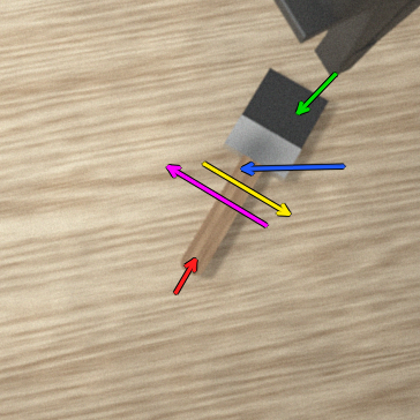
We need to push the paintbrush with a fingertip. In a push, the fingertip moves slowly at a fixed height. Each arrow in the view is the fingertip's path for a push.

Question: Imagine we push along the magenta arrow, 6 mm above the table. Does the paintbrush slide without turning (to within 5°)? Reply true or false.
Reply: false
